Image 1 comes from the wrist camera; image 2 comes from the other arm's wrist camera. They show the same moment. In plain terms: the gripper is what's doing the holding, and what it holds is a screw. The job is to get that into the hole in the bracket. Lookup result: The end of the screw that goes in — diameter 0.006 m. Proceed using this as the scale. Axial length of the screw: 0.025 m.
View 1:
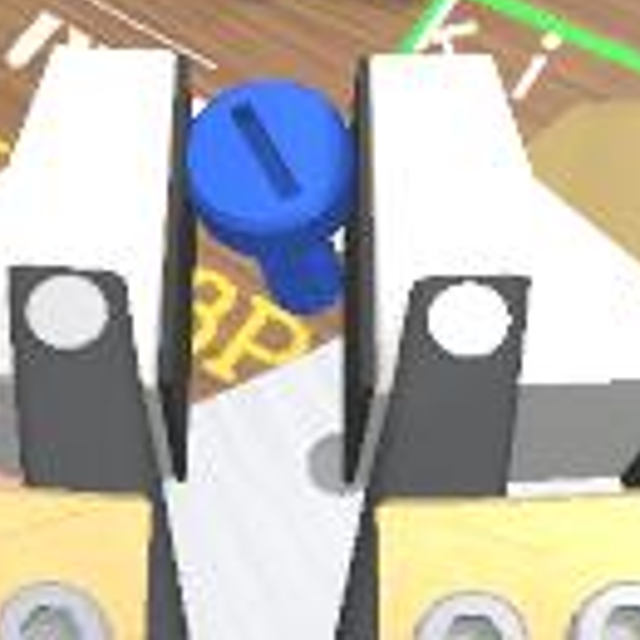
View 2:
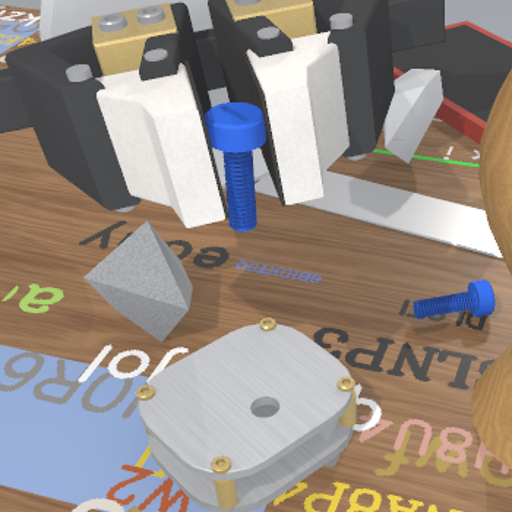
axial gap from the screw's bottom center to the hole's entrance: 54.8 mm
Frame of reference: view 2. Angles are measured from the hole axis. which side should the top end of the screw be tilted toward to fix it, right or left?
left
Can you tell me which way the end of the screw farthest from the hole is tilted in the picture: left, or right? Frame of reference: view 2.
Right
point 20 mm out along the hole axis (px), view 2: (257, 348)
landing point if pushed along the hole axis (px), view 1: (338, 465)
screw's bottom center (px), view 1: (305, 283)
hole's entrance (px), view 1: (342, 464)
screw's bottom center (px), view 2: (243, 224)
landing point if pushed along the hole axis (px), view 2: (266, 406)
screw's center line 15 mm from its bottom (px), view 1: (282, 208)
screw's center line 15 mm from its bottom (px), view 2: (238, 159)
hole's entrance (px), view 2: (265, 407)
